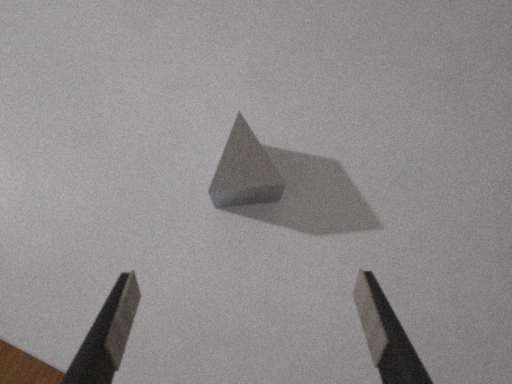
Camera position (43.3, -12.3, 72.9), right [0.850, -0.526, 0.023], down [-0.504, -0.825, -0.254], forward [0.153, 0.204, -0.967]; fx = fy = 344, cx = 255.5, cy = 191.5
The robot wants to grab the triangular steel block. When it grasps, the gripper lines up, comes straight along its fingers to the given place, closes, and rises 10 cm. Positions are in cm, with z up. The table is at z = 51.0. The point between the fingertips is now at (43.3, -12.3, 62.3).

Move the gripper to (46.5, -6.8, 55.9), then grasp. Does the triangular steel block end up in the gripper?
No.

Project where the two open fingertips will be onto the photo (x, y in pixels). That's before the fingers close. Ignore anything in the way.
(182, 155) and (306, 155)

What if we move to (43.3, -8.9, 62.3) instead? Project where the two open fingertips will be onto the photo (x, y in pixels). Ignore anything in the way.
(86, 187) and (291, 187)

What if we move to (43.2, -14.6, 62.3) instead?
(171, 356) and (399, 353)
